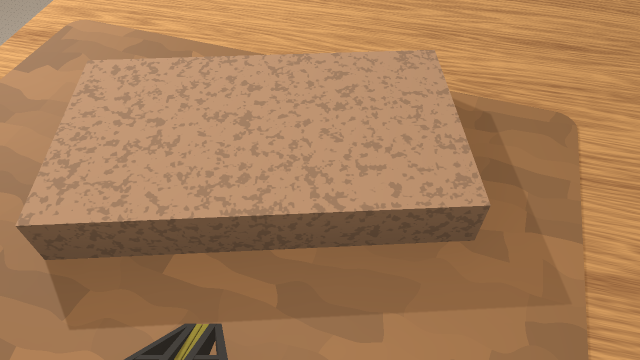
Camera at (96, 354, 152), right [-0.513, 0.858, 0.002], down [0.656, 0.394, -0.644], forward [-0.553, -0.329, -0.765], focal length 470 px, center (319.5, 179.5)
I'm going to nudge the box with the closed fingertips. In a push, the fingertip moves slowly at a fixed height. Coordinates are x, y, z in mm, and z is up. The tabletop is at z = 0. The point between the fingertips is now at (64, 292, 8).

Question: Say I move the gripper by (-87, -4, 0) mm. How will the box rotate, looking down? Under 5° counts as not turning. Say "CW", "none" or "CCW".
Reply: CCW

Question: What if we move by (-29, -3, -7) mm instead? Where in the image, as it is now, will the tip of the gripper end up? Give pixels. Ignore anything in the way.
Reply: (252, 265)

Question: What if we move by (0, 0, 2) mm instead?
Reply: (202, 327)

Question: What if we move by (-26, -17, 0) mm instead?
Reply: (213, 245)
